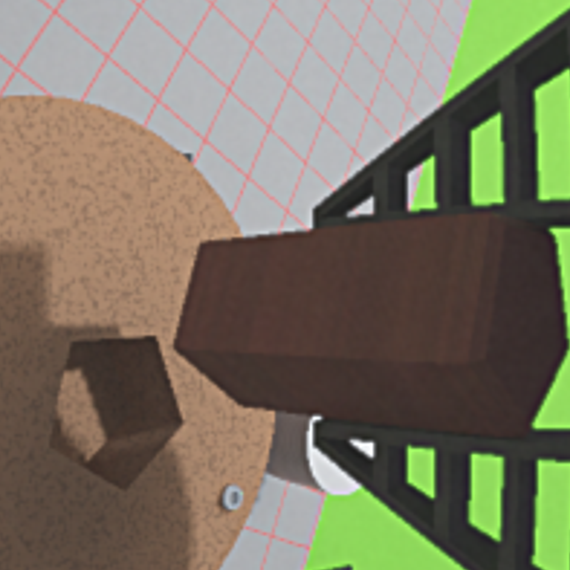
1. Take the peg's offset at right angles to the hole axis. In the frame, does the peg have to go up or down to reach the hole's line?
It has to go down in the frame.
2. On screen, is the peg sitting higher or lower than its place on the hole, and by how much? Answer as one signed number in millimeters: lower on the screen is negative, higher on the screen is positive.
+16.5 mm
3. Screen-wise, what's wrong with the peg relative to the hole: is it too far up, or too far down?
It's too far up on the screen.
